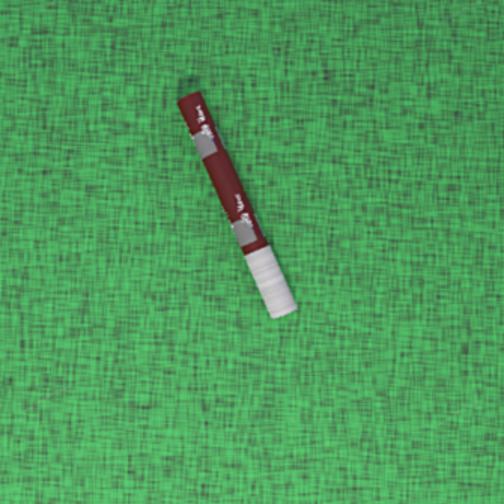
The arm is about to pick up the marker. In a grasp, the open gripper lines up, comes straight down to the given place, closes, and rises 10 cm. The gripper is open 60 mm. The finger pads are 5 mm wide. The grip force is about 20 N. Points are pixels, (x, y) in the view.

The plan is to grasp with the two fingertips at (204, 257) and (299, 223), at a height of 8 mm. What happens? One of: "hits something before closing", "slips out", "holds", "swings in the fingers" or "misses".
holds
